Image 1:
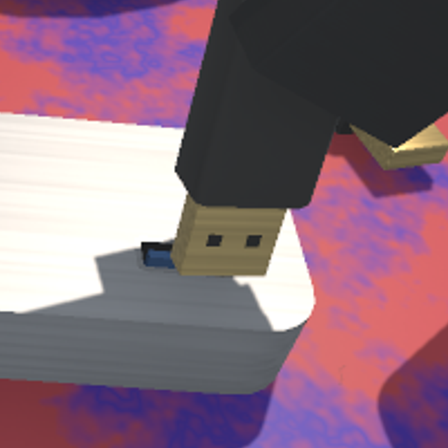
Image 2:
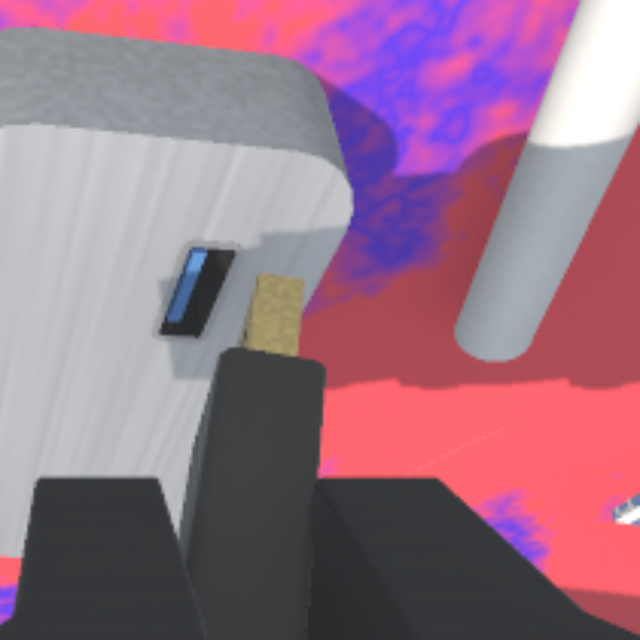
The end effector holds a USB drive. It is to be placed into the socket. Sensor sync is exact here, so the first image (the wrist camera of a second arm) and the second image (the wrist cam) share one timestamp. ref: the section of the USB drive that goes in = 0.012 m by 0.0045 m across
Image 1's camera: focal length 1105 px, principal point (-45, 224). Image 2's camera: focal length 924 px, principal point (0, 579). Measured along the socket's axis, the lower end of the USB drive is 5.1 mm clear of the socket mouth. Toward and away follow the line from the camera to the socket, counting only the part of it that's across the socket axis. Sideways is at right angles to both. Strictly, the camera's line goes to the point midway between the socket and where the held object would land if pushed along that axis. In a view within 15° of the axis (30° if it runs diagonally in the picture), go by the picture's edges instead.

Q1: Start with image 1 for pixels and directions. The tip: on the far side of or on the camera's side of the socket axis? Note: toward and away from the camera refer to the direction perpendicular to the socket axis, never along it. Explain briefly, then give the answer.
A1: Image 1: tip at (217, 267), socket at (185, 257)
Image 2: tip at (266, 321), socket at (195, 294)
Let g be the gap along the axis, d the offset away from image 1's camera, and s the offset to the right in image 1
s ≈ 4.4 mm
In image 1 it looks 0.2 mm out along the axis: 0.72 g + 0.69 d - 0.01 s = 0.2
In image 2 it looks 4.0 mm out along the axis: 0.71 g - 0.52 d - 0.48 s = 4.0
Solving: g = 5.0 mm, d = -4.9 mm
Answer: Camera's side
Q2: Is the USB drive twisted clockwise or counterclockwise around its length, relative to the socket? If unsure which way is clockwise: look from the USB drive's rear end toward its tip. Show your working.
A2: Across its tip, its midline runs from (174, 266) to (259, 268)
Matched to the socket, that would run from (172, 263) to (261, 271)
So it's rolled about 7° counterclockwise
Answer: Counterclockwise
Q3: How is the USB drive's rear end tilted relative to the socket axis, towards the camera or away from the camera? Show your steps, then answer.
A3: Tip at (217, 267)
20 mm back along its center line: (256, 133)
If it were straight, that would be at (265, 156)
The difference has a component of 21.8 px away from the camera
At about 5.08 px/mm, that's 21.8 / 5.08 = 4.3 mm
Its rear end leans asin(4.3 / 20) = 12° that way, so its tip points towards the camera
Answer: Away
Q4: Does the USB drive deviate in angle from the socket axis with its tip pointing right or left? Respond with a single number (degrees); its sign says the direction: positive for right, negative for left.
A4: 5
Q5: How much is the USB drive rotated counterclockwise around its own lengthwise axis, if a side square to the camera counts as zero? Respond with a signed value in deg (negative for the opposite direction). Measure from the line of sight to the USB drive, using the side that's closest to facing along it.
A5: 28
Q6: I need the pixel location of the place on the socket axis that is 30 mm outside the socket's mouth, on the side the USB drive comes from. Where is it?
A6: (251, 89)
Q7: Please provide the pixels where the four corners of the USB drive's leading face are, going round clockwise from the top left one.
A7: (168, 256), (253, 258), (265, 277), (179, 276)
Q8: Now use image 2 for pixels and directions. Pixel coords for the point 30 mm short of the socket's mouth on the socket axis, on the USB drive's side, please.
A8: (230, 536)
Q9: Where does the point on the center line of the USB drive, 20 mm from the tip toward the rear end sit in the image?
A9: (247, 474)
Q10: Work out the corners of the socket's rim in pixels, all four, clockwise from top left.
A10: (190, 246), (237, 250), (200, 337), (157, 334)
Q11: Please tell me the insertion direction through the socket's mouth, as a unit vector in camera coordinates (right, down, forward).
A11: [0.00, -0.87, 0.49]
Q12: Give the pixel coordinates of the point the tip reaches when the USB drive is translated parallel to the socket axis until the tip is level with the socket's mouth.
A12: (259, 285)
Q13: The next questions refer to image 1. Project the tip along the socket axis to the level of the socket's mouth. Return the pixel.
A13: (206, 292)
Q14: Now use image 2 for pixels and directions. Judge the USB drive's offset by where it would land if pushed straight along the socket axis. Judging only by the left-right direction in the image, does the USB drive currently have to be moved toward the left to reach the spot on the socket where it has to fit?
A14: Yes
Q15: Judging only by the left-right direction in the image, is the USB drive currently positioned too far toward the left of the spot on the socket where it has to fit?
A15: No
